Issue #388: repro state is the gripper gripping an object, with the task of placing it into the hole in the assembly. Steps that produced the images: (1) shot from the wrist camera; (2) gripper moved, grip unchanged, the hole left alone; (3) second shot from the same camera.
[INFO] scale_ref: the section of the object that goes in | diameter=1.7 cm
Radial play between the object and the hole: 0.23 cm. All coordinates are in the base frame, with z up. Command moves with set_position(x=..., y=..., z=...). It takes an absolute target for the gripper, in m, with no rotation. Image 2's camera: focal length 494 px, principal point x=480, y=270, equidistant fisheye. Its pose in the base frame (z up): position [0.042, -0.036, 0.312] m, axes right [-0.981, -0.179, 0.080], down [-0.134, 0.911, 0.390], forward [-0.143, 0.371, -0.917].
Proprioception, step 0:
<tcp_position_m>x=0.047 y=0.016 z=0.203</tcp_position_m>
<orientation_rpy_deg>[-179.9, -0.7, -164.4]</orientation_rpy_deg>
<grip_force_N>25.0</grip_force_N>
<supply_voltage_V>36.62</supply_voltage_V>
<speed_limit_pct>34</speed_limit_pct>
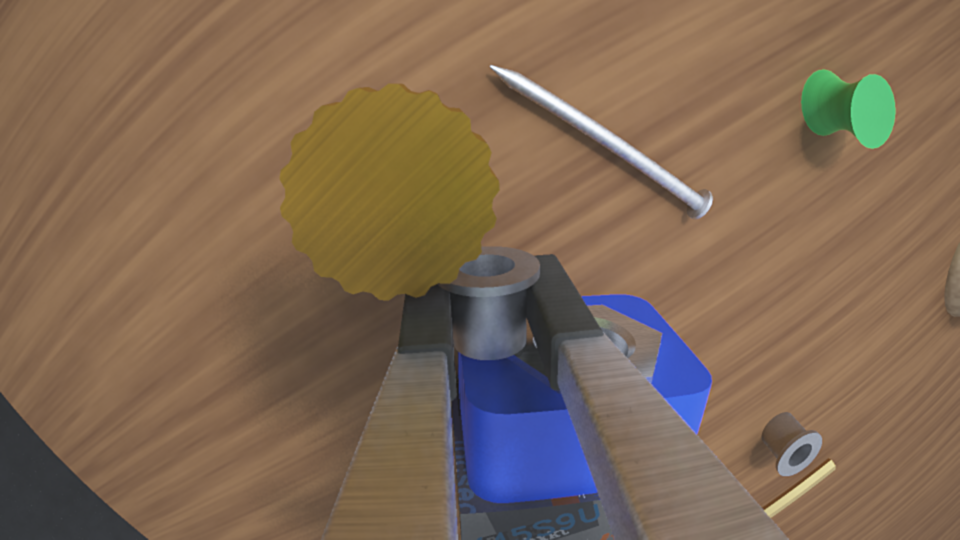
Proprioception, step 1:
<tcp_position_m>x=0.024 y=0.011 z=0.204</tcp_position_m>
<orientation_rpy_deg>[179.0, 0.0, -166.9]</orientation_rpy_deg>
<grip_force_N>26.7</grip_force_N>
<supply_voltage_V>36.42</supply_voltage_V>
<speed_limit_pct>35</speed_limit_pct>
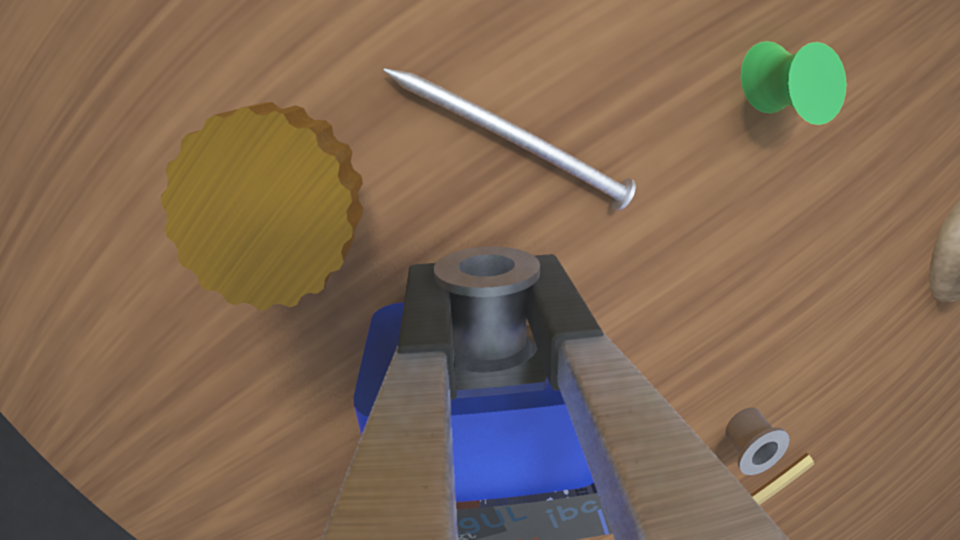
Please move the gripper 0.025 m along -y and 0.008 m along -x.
set_position(x=0.016, y=-0.014, z=0.204)
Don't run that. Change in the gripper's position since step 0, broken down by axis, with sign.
x=-0.023 y=-0.005 z=0.001
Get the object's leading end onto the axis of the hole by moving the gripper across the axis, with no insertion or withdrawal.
set_position(x=0.025, y=0.011, z=0.204)
